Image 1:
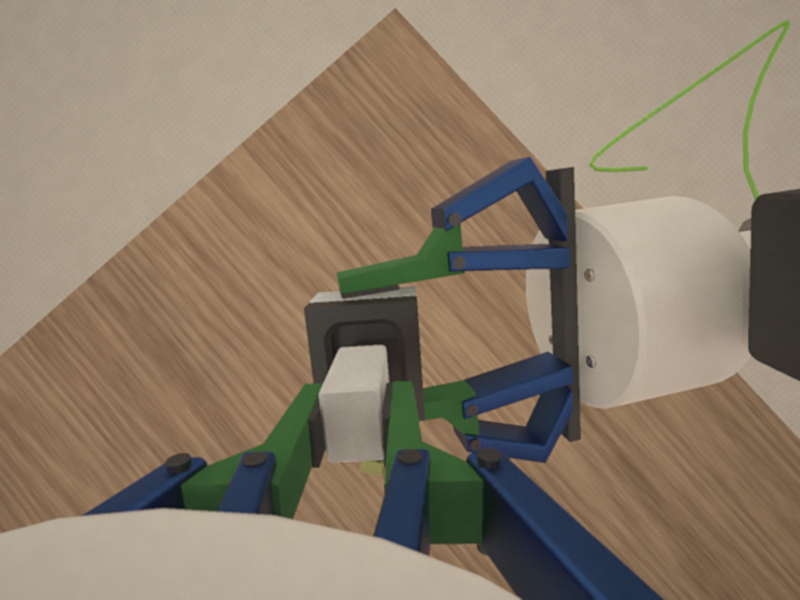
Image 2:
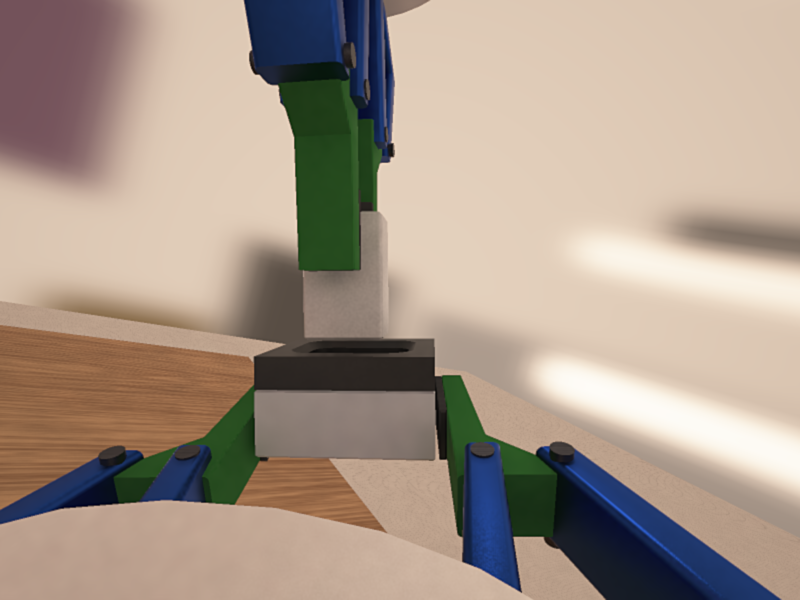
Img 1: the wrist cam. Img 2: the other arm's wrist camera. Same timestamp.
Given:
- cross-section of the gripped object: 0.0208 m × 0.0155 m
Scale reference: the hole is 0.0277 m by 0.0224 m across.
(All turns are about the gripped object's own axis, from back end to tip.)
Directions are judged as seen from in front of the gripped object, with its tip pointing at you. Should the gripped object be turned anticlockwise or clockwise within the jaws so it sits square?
Anticlockwise
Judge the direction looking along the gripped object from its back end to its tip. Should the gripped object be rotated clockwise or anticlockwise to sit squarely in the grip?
Clockwise
